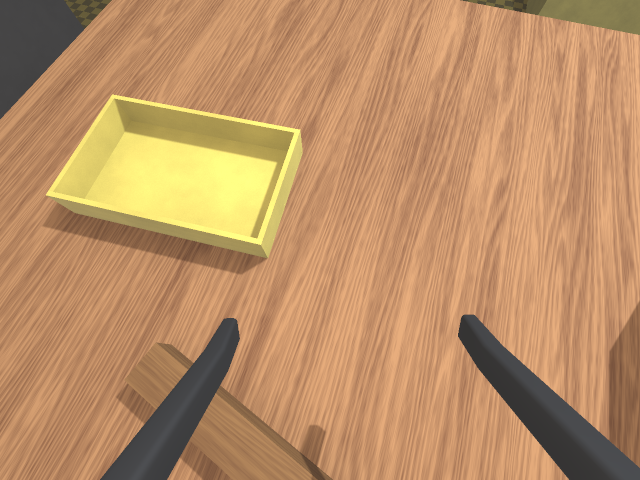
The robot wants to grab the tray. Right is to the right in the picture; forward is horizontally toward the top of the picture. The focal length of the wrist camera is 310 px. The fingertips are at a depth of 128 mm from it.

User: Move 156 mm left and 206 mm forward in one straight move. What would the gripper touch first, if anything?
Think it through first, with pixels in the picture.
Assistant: Path of the gripper's tip: (348, 328) to (104, 10)
Height above the table: 101 mm to 101 mm
Nothing is in the way.
Answer: Nothing

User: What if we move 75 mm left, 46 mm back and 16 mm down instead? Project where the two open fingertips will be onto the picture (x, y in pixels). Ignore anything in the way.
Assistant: (56, 450) and (277, 447)
